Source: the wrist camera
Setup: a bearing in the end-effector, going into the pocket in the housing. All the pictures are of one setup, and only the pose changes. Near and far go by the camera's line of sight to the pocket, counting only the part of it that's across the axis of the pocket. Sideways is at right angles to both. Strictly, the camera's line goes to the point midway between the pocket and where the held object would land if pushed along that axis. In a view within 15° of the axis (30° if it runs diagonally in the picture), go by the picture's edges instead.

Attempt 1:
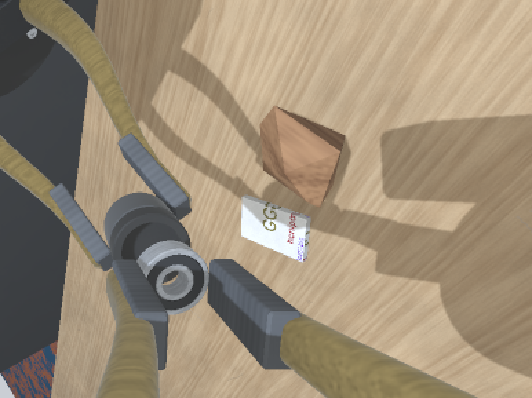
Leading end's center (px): (166, 273)
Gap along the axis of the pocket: 18.4 mm

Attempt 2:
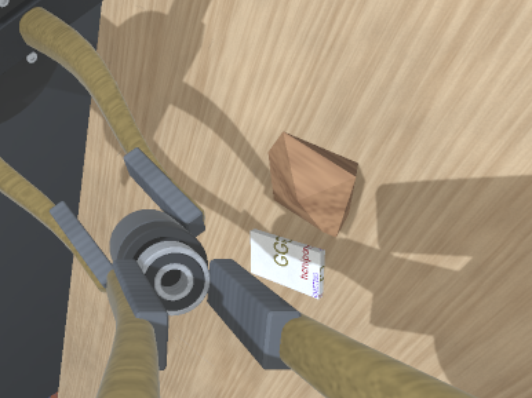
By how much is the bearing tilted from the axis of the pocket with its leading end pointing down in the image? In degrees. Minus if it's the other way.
0.0
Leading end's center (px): (168, 274)
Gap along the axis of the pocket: 3.5 mm

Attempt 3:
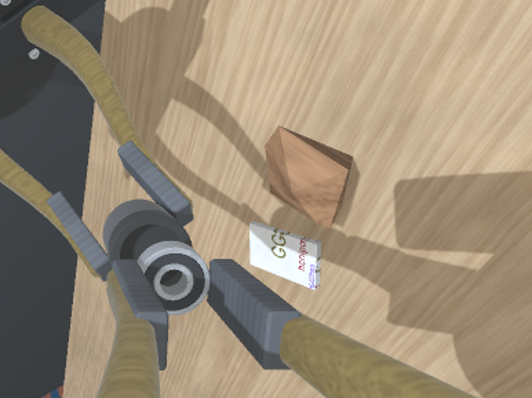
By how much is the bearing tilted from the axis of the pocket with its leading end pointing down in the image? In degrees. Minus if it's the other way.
-0.7
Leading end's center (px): (168, 273)
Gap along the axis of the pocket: 12.1 mm

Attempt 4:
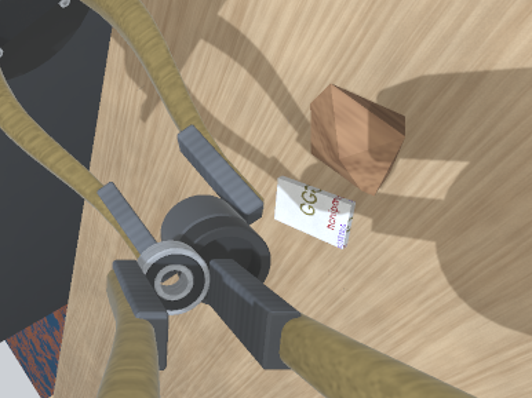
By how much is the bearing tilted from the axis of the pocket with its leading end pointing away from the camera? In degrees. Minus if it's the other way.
+4.6
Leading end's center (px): (167, 273)
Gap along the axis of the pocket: 1.0 mm

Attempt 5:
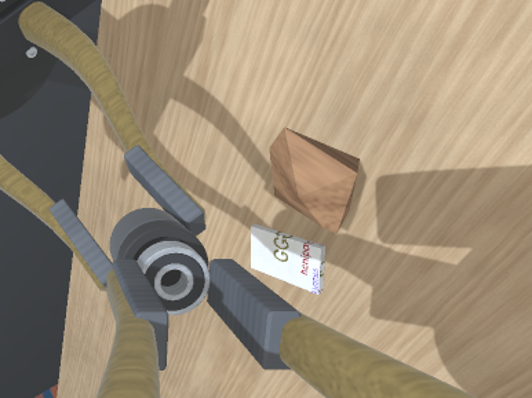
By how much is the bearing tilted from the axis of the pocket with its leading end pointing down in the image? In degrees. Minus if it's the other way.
0.0
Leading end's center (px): (168, 274)
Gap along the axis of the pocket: 3.2 mm

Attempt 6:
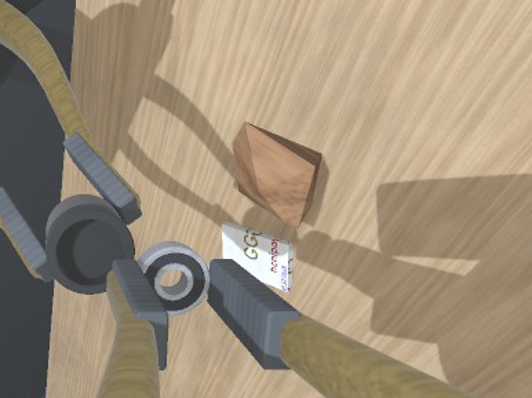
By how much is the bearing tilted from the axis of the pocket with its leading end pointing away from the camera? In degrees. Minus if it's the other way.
0.0
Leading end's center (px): (168, 274)
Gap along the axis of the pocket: 2.5 mm

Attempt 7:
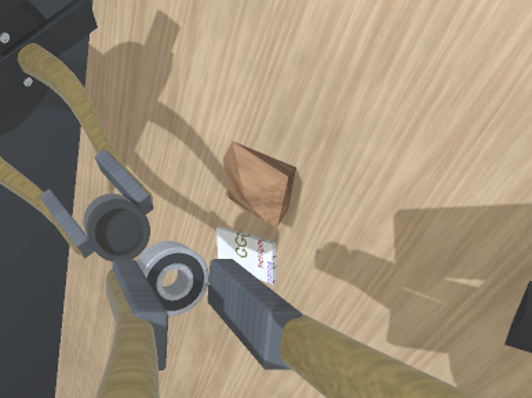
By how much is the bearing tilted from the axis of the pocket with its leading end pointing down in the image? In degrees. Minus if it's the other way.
-3.1
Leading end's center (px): (165, 274)
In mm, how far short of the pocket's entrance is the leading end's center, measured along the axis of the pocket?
Unclear when looking along the axis: about 50 to 68 mm. A side view would settle it.

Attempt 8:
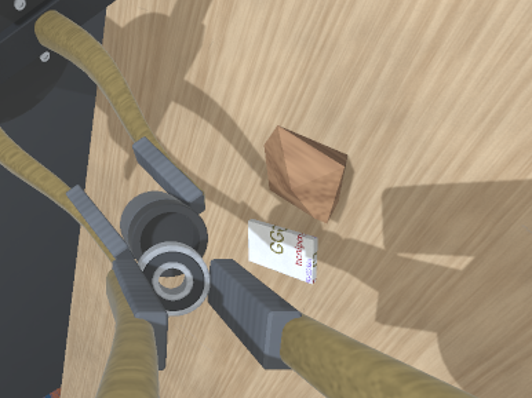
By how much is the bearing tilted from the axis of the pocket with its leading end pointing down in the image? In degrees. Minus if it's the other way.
+4.7
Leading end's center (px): (170, 275)
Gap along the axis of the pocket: 21.9 mm
